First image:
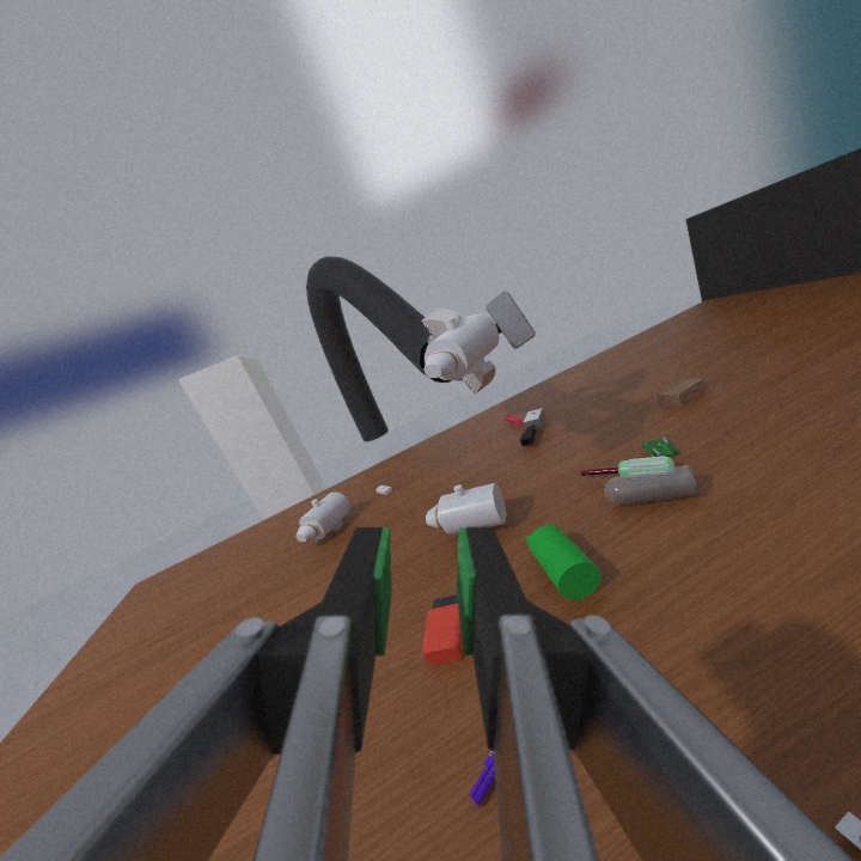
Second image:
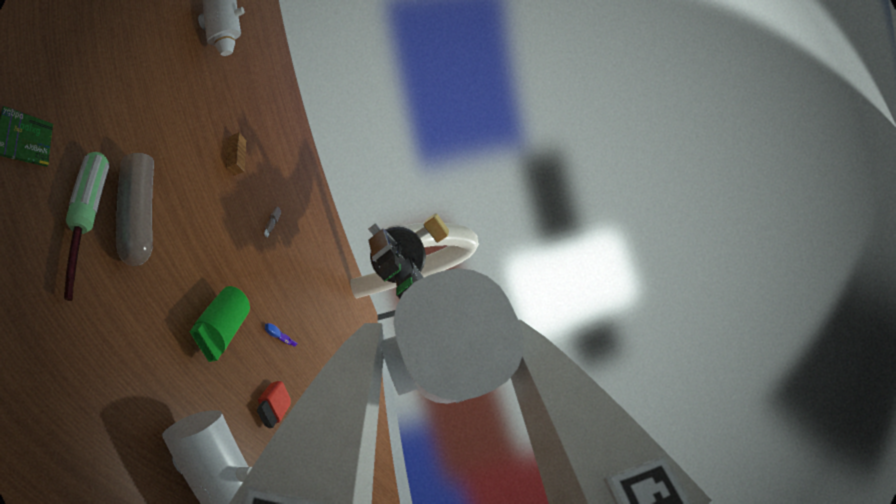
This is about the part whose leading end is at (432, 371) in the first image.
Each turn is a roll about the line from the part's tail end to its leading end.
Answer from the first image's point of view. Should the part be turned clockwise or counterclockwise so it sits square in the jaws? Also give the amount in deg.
19 degrees counterclockwise
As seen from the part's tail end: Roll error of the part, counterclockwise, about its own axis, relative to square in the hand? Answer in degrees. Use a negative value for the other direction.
19
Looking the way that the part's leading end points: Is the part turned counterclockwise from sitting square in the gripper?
Yes
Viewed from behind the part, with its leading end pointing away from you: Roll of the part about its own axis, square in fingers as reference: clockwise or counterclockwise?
Counterclockwise
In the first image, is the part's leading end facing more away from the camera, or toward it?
Toward
